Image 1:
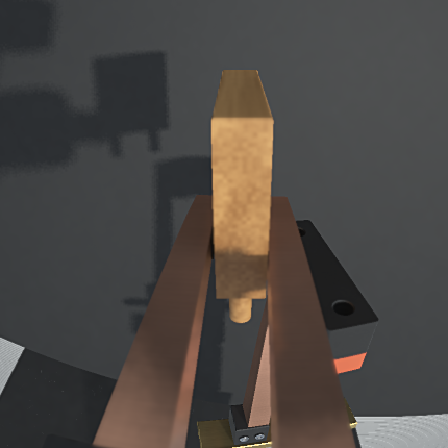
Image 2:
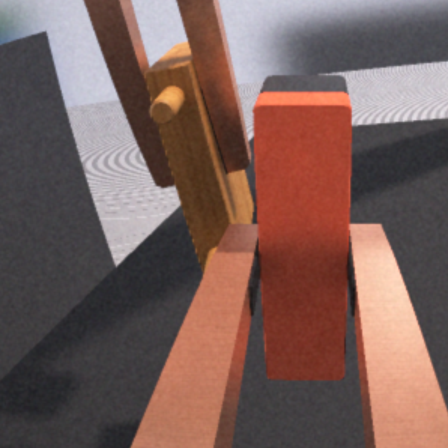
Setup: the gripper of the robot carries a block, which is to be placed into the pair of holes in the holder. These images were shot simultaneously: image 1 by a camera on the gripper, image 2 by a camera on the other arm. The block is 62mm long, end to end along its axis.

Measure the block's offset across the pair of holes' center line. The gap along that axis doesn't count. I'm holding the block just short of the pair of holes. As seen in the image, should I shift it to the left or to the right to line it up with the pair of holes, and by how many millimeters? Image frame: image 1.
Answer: To the right, 27.2 mm
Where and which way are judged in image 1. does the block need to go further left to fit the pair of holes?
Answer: no
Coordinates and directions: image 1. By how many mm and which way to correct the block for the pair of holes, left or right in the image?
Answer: 27.2 mm right
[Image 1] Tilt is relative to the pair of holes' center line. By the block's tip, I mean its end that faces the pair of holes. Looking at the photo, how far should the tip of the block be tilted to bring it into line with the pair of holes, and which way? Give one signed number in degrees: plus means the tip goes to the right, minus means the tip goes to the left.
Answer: -2.9°
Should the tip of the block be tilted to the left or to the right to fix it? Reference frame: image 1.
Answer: The tip should be tilted to the left.
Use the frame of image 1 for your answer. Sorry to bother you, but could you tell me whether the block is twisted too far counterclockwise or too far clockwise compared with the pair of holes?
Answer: Clockwise
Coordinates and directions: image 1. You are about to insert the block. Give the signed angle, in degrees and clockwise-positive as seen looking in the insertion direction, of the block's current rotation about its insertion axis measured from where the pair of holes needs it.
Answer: +10.7°
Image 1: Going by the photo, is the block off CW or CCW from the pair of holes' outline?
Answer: It's off 10.7° CW.
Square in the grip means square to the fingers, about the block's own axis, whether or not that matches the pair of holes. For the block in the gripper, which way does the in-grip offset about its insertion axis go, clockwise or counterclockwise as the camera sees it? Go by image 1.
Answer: counterclockwise
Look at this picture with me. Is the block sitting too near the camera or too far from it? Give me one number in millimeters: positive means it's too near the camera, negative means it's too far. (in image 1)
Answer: +10.8 mm
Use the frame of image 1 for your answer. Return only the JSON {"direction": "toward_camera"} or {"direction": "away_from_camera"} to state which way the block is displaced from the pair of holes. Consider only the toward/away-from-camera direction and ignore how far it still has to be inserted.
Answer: {"direction": "toward_camera"}
